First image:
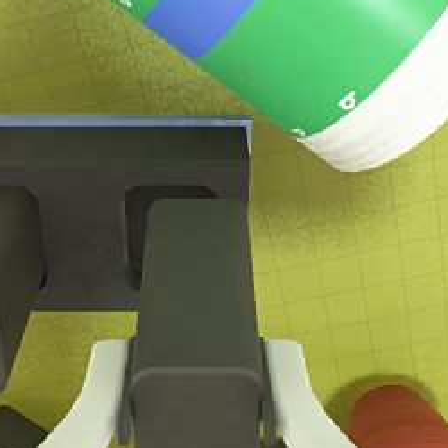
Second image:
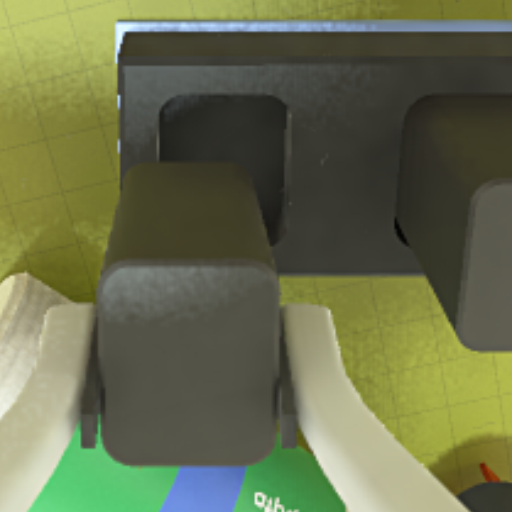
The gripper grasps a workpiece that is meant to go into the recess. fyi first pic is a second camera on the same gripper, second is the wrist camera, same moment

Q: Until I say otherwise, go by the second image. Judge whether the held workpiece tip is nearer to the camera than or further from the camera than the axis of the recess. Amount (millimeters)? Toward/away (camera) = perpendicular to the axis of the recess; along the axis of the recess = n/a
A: 6.1 mm further
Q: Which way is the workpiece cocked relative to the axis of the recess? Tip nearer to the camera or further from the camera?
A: further
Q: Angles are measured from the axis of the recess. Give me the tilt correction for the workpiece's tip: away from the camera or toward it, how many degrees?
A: Toward the camera, 5°
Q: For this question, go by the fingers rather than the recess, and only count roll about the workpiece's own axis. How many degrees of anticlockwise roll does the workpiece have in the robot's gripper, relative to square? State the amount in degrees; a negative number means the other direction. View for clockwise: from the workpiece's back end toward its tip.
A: 0
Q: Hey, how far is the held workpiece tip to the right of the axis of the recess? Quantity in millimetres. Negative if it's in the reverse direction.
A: -7.2
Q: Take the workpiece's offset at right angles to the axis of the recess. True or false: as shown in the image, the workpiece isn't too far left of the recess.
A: False
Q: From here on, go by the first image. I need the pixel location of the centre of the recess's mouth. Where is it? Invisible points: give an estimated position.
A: (171, 241)
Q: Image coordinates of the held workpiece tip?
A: (197, 250)
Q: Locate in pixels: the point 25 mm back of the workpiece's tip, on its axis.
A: (197, 314)
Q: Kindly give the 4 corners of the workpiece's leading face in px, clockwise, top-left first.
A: (150, 199), (245, 199), (241, 297), (154, 297)
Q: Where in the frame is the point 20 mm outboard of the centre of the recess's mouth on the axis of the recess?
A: (169, 279)
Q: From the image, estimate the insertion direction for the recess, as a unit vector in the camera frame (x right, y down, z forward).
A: [0.00, -0.55, 0.83]
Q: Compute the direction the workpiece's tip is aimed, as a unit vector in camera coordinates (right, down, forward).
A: [0.00, -0.63, 0.78]
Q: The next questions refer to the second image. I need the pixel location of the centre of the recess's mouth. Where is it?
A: (223, 174)
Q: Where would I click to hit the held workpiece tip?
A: (187, 240)
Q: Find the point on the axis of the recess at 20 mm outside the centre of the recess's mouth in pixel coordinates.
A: (227, 209)
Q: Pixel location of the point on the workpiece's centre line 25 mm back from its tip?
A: (188, 284)
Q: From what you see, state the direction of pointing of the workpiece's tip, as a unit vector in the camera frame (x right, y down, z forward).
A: [0.00, -0.33, 0.94]
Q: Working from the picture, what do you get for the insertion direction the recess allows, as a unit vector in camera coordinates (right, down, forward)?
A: [0.00, -0.41, 0.91]
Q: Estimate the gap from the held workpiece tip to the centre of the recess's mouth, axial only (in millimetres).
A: 17.8
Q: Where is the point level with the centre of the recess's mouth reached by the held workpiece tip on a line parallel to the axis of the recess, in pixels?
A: (187, 206)
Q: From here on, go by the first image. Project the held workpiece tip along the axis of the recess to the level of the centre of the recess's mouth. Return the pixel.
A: (197, 218)
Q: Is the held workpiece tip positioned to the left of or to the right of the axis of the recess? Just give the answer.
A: right
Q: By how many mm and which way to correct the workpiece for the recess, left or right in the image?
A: 6.5 mm left
